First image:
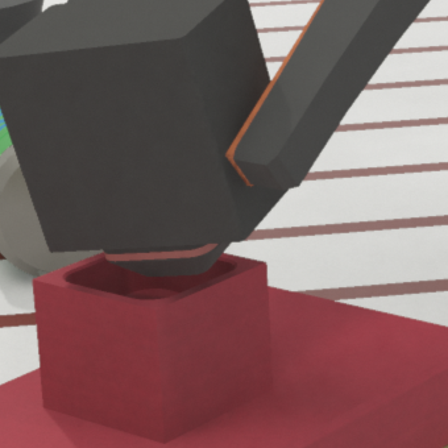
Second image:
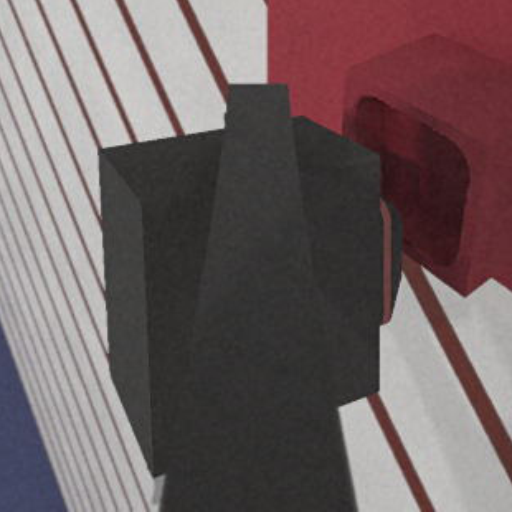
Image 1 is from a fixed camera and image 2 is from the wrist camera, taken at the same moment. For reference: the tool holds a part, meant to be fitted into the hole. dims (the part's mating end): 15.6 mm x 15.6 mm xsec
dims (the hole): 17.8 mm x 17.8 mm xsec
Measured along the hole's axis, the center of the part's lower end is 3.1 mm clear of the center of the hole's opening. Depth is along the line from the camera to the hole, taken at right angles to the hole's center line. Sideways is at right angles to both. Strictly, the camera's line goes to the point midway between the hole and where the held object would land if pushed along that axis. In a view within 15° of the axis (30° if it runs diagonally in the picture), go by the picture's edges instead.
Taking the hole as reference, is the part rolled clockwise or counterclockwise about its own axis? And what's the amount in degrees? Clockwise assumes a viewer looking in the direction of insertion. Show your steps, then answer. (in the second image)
Across its leading end, its midline runs from (379, 268) to (379, 198)
Matched to the hole, that would run from (374, 263) to (385, 202)
So it's rolled about 14° counterclockwise
Answer: Counterclockwise, 14 deg

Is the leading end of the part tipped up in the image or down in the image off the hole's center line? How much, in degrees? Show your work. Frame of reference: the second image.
Leading end at (379, 233)
30 mm back along its center line: (149, 293)
If it were straight, that would be at (176, 359)
The difference has a component of 70.7 px up in the image
At about 10.11 px/mm, that's 70.7 / 10.11 = 7.0 mm
Its back end leans asin(7.0 / 30) = 13° that way, so its leading end points down in the image
Answer: Down, 13 deg

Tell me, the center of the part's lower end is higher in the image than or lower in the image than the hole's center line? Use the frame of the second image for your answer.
Lower

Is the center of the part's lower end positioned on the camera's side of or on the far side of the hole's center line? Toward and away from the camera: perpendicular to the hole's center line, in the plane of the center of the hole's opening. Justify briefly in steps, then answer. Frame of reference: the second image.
The second image: leading end at (379, 233), hole at (402, 179)
The first image: leading end at (188, 258), hole at (150, 270)
Let g be the gap along the axis, d the offset away from the second image's camera, and s the offset downward in the second image
s ≈ 4.1 mm
In the second image it looks 6.0 mm out along the axis: 0.77 g + 0.64 d - 0.02 s = 6.0
In the first image it looks 1.2 mm out along the axis: 0.95 g - 0.32 d + 0.05 s = 1.2
Solving: g = 3.0 mm, d = 5.9 mm
Answer: Far side

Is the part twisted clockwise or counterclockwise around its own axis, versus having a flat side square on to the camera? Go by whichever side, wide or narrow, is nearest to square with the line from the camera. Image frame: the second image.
Clockwise

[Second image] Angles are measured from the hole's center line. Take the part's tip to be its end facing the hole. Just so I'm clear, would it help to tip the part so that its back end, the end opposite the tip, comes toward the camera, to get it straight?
Yes

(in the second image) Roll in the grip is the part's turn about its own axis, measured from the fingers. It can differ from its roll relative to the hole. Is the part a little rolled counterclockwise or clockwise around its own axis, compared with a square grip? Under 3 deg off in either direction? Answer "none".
Counterclockwise
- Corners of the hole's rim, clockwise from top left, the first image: (53, 277), (146, 241), (245, 263), (154, 302)
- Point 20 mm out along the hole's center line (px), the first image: (140, 122)
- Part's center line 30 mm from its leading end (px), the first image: (120, 42)
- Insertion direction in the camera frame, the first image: [0.04, 0.95, 0.32]
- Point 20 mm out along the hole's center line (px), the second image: (278, 250)
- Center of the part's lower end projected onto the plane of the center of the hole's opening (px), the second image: (395, 223)
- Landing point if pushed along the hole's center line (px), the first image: (189, 280)
